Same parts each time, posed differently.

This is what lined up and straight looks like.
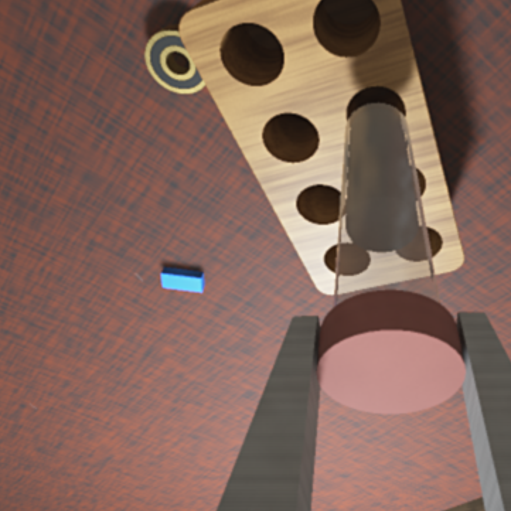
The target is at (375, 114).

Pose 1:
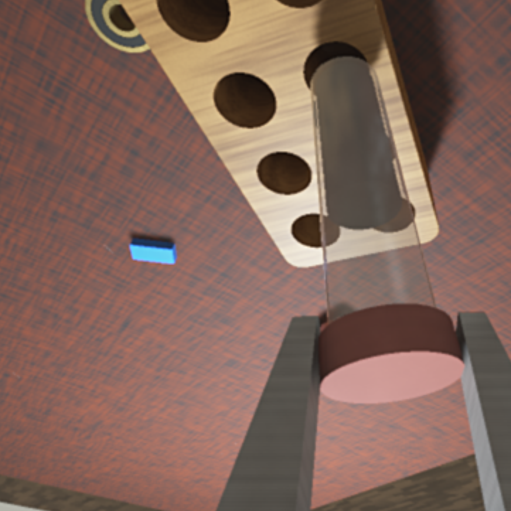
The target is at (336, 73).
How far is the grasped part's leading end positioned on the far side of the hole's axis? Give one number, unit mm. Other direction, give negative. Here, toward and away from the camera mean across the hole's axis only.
-1
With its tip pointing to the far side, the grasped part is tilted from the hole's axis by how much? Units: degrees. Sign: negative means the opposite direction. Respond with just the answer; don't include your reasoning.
-8
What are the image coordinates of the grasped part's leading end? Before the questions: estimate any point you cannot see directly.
(344, 85)

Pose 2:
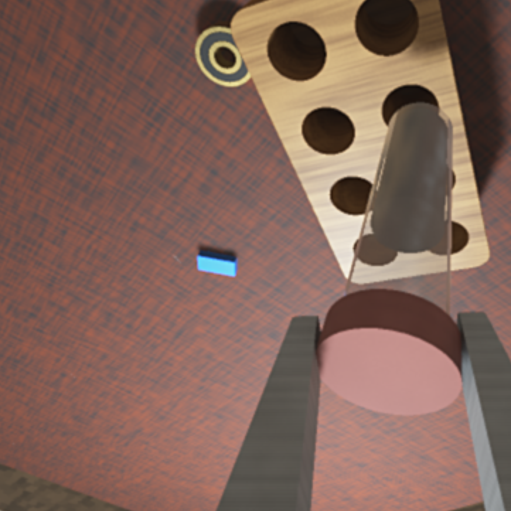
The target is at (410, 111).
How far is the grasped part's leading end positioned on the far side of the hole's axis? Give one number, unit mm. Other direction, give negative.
-4
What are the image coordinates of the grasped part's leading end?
(420, 131)

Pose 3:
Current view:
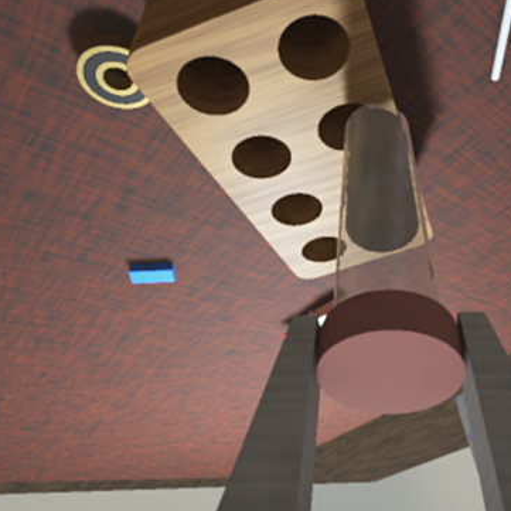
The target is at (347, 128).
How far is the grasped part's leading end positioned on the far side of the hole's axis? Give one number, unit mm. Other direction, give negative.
-3
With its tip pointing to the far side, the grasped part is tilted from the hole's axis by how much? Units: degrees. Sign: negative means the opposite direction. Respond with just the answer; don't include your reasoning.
14
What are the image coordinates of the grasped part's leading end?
(376, 131)

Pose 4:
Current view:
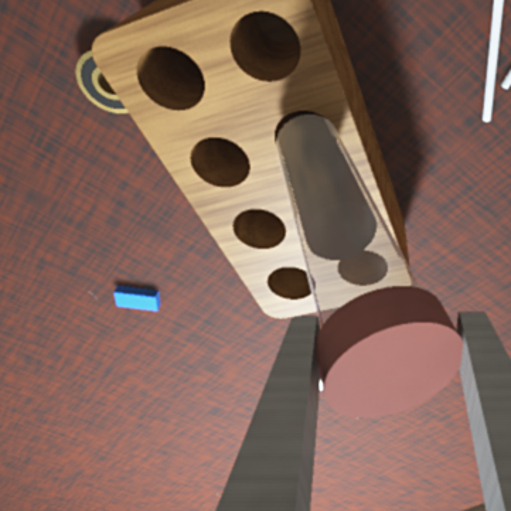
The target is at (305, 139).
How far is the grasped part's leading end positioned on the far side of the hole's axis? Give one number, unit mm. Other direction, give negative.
-2
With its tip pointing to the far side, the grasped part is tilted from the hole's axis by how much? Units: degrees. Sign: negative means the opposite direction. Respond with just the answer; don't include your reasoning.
6
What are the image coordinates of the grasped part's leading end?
(307, 142)

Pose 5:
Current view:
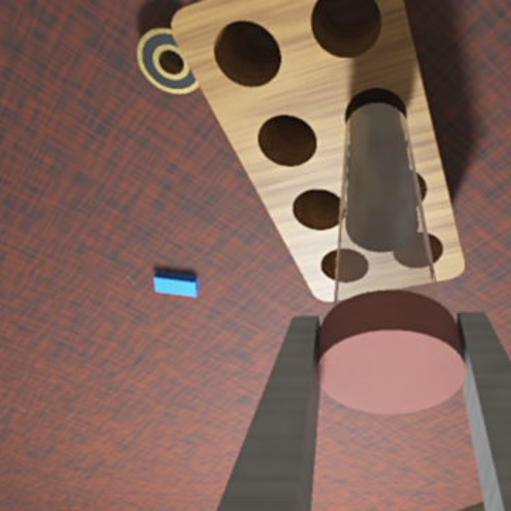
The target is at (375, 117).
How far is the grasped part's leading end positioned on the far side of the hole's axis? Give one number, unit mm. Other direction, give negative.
2
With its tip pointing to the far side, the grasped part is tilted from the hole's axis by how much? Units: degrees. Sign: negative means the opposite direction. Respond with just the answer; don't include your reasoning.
0
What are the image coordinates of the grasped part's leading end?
(376, 131)

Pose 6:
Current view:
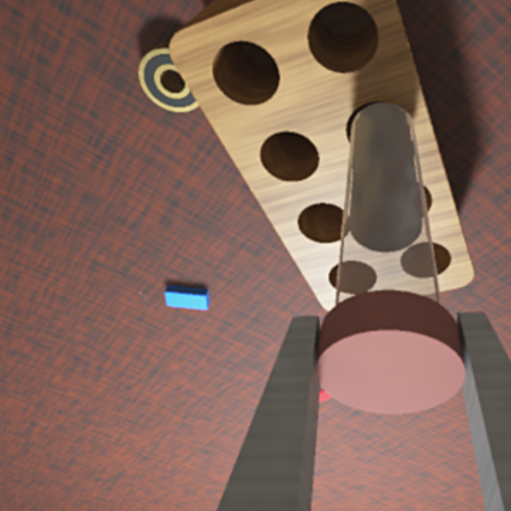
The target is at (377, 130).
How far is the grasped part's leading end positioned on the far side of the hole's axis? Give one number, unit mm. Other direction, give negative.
-2
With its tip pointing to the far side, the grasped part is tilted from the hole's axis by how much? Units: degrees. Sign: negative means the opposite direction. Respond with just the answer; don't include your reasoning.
0
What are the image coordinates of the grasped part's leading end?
(382, 130)

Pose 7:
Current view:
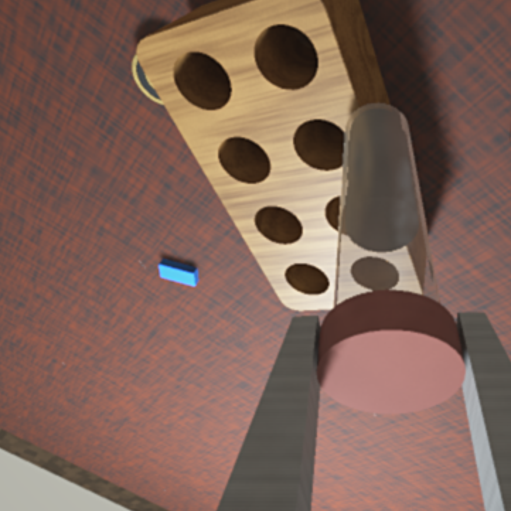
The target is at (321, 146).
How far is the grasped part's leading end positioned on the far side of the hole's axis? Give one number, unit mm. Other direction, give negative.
-20
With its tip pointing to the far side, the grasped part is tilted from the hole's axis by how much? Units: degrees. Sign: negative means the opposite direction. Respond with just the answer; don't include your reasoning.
4
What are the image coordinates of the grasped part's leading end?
(376, 131)
